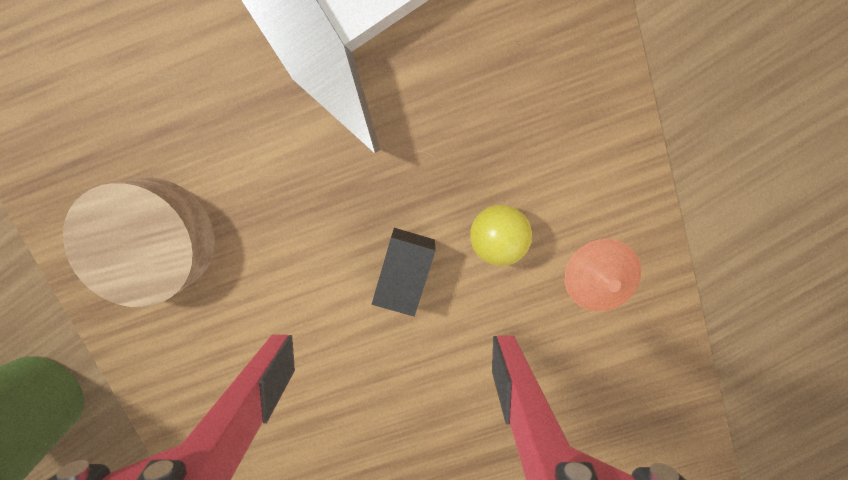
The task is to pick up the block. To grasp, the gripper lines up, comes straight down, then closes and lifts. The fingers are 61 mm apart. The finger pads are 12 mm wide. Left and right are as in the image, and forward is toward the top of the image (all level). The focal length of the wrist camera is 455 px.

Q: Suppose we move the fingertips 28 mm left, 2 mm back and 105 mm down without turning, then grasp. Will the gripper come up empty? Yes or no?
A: Yes

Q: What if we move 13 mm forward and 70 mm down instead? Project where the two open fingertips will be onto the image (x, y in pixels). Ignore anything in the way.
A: (335, 250) and (471, 250)

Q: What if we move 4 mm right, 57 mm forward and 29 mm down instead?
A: (317, 159) and (498, 160)
